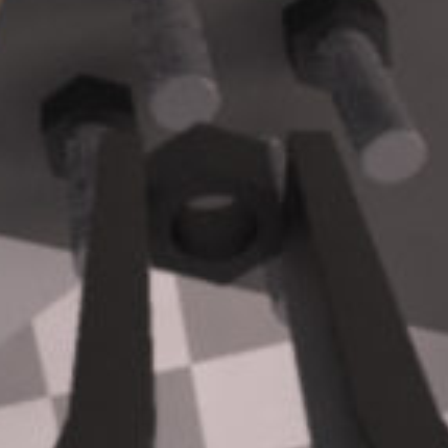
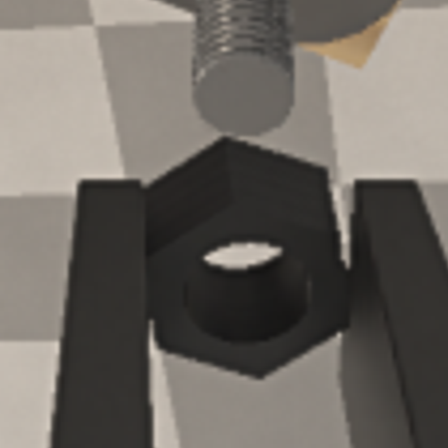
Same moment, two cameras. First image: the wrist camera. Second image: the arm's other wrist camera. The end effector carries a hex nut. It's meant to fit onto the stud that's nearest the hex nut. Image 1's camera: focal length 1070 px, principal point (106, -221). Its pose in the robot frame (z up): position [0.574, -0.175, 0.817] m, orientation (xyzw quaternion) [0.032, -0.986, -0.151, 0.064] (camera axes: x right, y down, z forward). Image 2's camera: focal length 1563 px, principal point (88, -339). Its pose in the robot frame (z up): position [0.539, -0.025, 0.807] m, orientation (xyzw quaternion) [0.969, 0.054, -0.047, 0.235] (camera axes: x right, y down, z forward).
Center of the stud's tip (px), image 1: (184, 104)
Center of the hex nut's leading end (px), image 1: (207, 177)
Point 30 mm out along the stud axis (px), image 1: (239, 336)
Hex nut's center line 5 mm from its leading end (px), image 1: (212, 215)
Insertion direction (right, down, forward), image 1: [-0.09, -0.38, 0.92]
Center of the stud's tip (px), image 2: (243, 97)
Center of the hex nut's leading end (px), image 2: (237, 219)
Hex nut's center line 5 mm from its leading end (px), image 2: (244, 273)
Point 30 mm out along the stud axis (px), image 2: (245, 432)
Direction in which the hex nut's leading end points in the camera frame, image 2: [0.00, -0.38, 0.93]
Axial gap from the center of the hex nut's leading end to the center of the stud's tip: 12 mm
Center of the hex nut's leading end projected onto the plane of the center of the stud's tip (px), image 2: (237, 105)
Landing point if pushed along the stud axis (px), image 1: (188, 99)

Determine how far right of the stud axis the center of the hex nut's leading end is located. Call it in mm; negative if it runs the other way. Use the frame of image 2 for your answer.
0

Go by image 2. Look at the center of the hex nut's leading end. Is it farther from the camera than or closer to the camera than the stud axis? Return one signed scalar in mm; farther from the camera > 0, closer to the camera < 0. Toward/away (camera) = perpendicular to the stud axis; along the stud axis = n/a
+1
